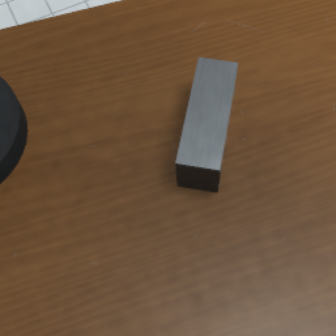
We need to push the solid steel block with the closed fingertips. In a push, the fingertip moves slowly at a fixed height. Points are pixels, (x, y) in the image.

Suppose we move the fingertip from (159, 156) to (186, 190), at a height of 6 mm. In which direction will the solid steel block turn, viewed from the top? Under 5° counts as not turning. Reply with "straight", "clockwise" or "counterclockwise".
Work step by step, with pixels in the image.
In the image, it goes mostly down.
The center of mass is at (208, 124). Projected to the push's height, it's at (207, 131).
The push's line passes left of the center of mass.
Pushing down, left of the center of mass, turns it counterclockwise.
Answer: counterclockwise
